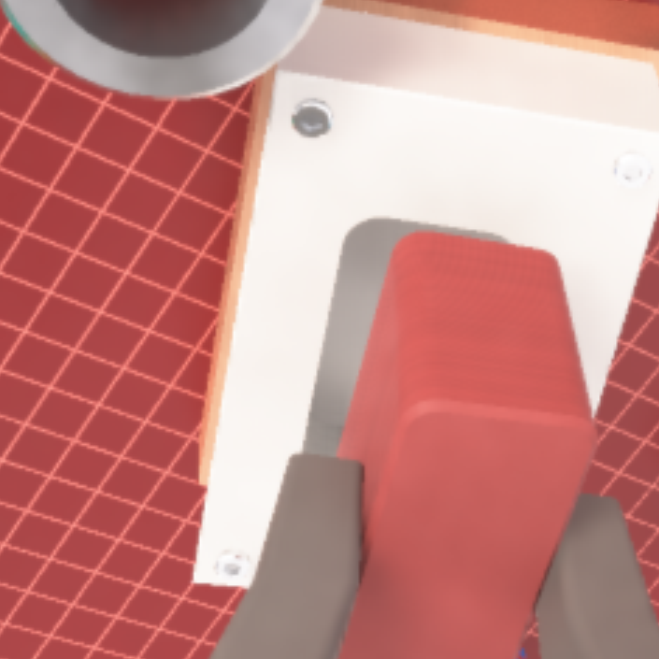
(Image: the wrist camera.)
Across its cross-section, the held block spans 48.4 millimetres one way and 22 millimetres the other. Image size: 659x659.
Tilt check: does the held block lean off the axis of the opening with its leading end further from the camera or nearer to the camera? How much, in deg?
2 degrees nearer

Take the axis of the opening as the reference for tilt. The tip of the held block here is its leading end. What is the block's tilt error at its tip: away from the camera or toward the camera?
The tip is off by 2° toward the camera.

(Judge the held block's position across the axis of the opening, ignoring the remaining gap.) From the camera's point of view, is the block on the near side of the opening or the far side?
The near side.

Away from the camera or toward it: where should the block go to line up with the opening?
Away from it

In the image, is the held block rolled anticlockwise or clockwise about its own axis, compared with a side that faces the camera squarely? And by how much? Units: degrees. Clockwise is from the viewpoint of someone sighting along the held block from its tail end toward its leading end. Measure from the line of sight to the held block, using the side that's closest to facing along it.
17 degrees clockwise

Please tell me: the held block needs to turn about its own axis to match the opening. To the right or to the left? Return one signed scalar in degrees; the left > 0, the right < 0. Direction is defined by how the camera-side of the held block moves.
+2

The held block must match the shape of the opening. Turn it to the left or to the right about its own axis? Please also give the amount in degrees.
2 degrees left

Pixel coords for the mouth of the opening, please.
x=404, y=374

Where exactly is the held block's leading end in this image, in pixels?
x=439, y=383

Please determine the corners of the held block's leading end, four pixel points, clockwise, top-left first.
x=404, y=229, x=558, y=253, x=469, y=517, x=329, y=502

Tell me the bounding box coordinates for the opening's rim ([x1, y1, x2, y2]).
[291, 211, 527, 517]

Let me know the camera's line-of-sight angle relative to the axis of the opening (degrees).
38

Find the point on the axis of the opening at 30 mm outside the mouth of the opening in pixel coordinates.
x=402, y=530

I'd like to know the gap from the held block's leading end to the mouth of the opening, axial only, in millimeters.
11.2

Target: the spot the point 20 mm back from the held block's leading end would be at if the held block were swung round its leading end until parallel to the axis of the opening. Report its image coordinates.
x=442, y=490

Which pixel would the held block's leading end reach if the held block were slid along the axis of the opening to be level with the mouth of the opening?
x=437, y=332

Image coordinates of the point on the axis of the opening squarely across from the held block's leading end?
x=404, y=427
